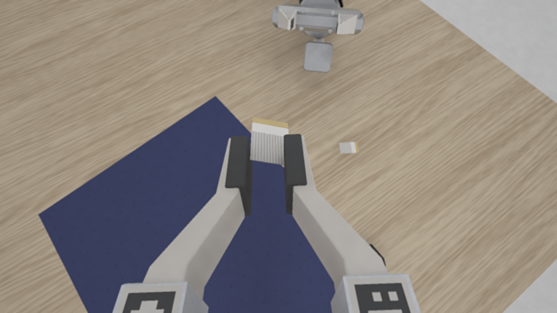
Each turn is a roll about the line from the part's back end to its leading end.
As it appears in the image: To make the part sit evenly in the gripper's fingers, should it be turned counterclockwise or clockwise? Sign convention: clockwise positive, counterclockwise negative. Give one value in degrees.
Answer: -16

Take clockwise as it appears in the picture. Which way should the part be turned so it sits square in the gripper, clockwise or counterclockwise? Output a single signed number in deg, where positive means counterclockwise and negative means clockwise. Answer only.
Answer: 16

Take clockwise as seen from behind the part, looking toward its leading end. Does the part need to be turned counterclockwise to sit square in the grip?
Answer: yes

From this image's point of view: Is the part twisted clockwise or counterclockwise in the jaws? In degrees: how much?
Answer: clockwise, 16°
